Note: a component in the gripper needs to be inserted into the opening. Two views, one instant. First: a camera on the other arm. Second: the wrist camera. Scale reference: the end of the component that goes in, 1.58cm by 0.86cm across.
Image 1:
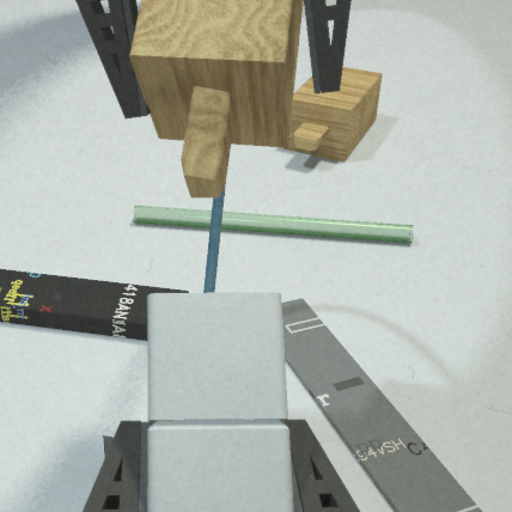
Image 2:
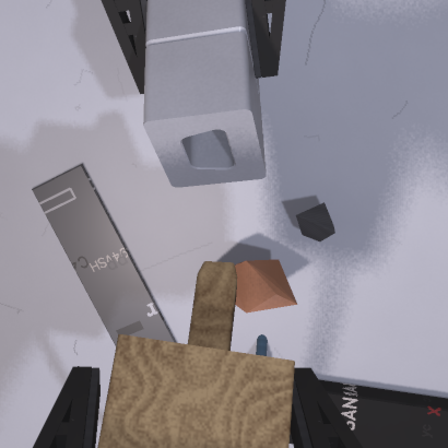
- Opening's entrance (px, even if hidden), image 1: [210, 309]
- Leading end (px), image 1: [202, 188]
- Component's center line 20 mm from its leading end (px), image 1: [214, 108]
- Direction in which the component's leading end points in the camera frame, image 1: [-0.15, 0.91, -0.39]
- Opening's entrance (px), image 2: [208, 152]
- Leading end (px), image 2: [219, 269]
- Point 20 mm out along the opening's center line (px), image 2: [210, 229]
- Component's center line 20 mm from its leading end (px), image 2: [207, 361]
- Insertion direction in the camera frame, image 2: [0.02, -0.85, 0.53]
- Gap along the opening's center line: 28 mm
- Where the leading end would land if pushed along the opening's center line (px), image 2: [215, 162]
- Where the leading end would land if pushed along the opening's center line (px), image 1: [205, 314]

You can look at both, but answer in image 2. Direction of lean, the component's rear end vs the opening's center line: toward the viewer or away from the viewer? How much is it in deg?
4 degrees away

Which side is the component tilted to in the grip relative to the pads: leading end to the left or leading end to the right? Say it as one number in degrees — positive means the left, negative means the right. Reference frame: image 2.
-9

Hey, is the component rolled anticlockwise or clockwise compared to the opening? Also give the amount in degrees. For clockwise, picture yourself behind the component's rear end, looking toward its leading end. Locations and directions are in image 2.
9 degrees clockwise

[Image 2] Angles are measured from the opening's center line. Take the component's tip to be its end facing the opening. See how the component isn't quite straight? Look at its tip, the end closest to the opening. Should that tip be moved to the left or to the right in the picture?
Left

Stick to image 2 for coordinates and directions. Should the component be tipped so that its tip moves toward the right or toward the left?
Its tip should move toward the left.

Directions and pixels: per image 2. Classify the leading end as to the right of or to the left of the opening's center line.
Right

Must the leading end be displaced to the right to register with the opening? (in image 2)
No

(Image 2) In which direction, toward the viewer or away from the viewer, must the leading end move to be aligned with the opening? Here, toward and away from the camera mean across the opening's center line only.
Toward

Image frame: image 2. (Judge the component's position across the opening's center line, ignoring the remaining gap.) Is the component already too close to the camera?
No

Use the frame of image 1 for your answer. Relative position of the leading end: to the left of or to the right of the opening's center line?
Left

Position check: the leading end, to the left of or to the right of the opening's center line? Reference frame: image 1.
Left

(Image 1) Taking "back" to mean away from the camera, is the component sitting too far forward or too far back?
too far back
